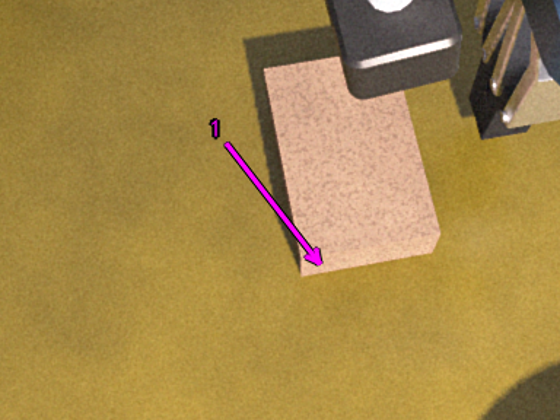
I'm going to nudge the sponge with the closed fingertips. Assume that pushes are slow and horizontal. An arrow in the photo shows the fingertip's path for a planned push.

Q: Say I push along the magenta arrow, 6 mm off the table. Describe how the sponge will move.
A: It slides, and turns counterclockwise by about 15° (seen from above).
